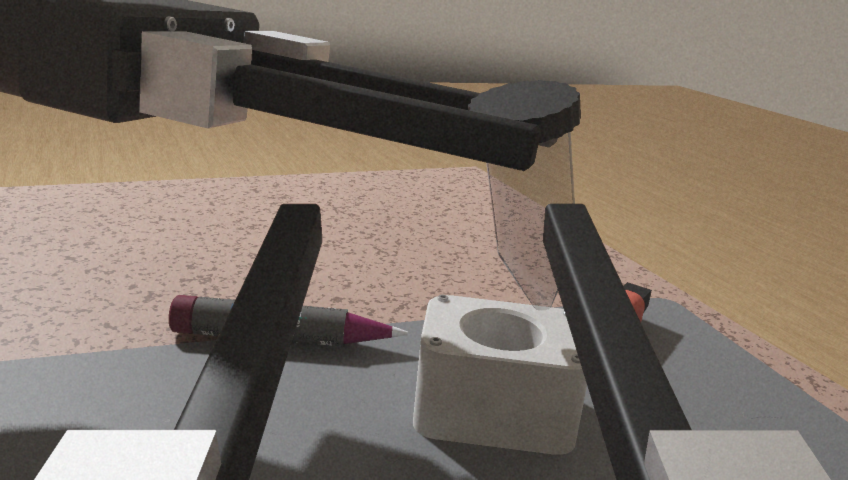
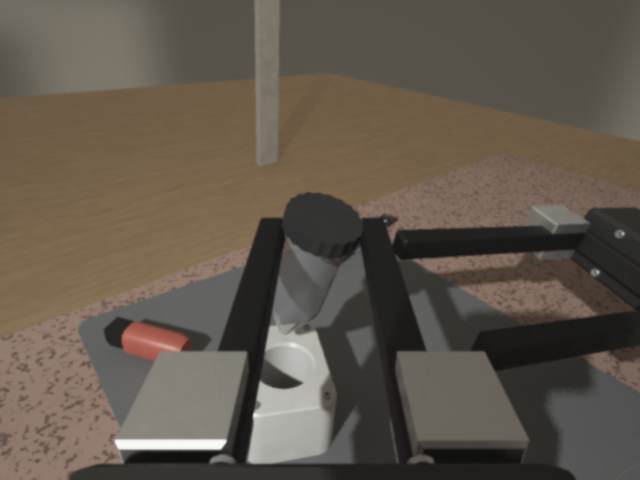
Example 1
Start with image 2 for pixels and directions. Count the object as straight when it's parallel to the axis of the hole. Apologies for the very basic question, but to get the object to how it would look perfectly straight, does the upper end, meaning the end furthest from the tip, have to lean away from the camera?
Yes

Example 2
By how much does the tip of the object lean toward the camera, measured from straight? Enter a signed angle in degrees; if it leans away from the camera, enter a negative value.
-11°

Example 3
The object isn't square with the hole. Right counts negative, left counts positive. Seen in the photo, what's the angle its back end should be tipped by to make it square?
12°

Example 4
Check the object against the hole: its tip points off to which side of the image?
Left

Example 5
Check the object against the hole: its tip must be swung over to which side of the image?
Right

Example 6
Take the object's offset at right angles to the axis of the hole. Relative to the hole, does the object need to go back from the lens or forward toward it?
Forward toward the lens, 12.9 mm.

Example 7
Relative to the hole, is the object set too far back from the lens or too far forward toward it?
Too far back from the lens, 12.9 mm.
